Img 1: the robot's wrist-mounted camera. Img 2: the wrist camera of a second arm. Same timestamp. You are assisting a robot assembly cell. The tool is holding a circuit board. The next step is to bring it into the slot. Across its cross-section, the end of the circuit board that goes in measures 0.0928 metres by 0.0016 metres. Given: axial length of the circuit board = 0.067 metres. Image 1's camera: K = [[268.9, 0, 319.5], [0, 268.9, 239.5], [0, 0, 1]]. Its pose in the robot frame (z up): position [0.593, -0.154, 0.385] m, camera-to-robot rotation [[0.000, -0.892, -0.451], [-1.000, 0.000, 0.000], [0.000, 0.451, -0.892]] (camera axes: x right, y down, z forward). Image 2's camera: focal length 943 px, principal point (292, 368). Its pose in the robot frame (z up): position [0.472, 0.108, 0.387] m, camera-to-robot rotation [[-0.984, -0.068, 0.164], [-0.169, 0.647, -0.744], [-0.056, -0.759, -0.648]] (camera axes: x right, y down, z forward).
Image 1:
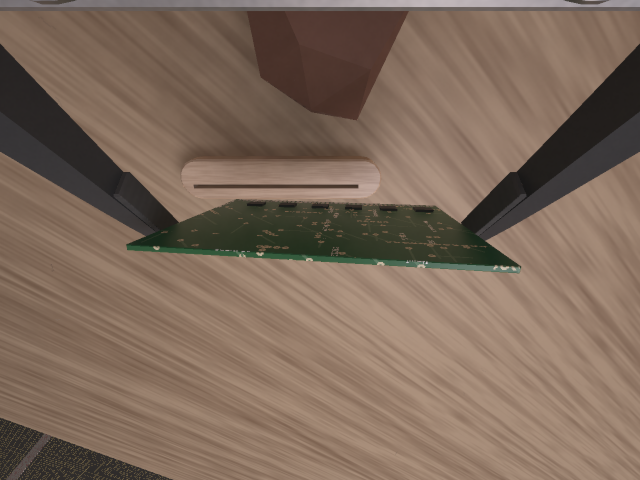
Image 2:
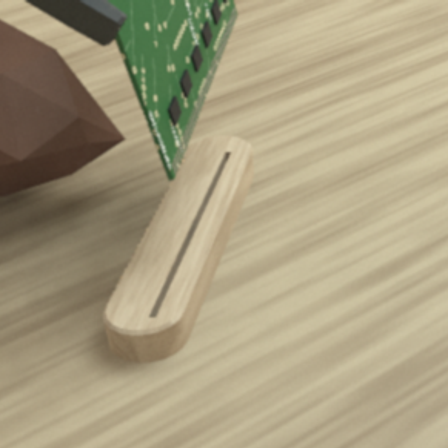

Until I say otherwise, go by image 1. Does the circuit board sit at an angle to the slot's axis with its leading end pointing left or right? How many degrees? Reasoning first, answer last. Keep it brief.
Leading end at (331, 203)
50 mm back along its center line: (316, 236)
If it were straight, that would be at (337, 258)
The difference has a component of 26.0 px left
At about 3.33 px/mm, that's 26.0 / 3.33 = 7.8 mm
Its rear end leans asin(7.8 / 50) = 9° that way, so its leading end points right
Final answer: right, 9 deg
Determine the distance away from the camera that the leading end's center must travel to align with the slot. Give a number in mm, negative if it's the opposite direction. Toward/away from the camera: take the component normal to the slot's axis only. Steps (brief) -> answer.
Image 1: leading end at (331, 203), slot at (276, 186)
Image 2: leading end at (207, 89), slot at (194, 224)
Let g be the gap along the axis, d the offset away from image 1's camera, and s the offset to the right in image 1
s ≈ 29.4 mm
In image 1 it looks -5.6 mm out along the axis: 0.31 g + 0.91 d - 0.29 s = -5.6
In image 2 it looks 40.3 mm out along the axis: 0.86 g - 0.27 d + 0.44 s = 40.3
Solving: g = 29.7 mm, d = -6.9 mm
Final answer: 6.9
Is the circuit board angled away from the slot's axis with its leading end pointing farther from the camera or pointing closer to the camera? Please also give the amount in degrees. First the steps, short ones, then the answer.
If it were straight, the circuit board would be seen about 19° from end-on
It's seen about 12° from end-on
Its rear end leans 19 - 12 = 7° closer to the camera, so its leading end points farther from the camera
Final answer: farther, 7 deg
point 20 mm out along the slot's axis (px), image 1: (270, 197)
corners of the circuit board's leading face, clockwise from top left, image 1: (241, 199), (429, 205), (429, 208), (241, 202)
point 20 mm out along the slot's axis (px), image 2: (186, 165)
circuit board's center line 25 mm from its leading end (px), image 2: (182, 13)
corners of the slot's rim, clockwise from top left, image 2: (224, 154), (230, 154), (157, 313), (150, 312)
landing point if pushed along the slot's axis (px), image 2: (217, 175)
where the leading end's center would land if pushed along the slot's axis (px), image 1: (329, 186)
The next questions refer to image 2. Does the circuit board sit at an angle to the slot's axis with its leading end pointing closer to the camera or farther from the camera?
farther
